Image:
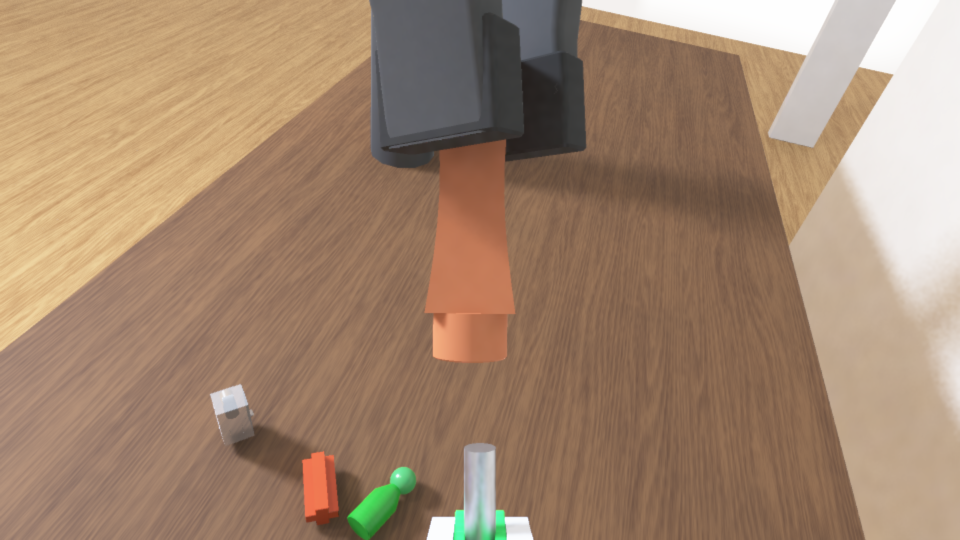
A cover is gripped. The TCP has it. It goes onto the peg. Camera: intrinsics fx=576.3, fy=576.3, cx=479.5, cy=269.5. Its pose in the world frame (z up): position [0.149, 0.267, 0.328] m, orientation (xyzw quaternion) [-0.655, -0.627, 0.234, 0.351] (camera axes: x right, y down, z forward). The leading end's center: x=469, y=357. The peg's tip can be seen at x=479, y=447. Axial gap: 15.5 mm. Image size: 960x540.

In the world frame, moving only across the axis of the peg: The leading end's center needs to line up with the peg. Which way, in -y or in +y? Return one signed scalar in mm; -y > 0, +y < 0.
-1.4
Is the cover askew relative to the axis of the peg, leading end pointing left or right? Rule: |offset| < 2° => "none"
none
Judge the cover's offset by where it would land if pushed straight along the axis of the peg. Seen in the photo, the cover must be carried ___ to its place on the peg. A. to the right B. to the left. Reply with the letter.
A
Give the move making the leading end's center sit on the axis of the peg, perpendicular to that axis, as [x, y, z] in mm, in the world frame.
[2.0, 1.4, 1.8]
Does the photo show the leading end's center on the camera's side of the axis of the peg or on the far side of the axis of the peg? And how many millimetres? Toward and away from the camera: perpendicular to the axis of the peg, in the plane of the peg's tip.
Far side, 2.4 mm
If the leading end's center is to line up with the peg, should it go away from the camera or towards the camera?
Towards
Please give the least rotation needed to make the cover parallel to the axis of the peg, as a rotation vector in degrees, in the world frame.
[1, -1, 0]
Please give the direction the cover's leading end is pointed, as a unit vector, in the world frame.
[0.65, 0.02, -0.76]
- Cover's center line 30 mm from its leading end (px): x=472, y=189
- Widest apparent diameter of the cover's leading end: 74 px
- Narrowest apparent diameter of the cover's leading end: 11 px
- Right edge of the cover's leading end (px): x=506, y=357
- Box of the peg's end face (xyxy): [464, 443, 495, 452]
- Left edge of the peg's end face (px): x=464, y=447
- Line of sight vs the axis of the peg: 73°
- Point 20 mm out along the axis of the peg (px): x=479, y=333
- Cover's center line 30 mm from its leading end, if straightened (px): x=469, y=189
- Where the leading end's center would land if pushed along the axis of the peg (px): x=469, y=443
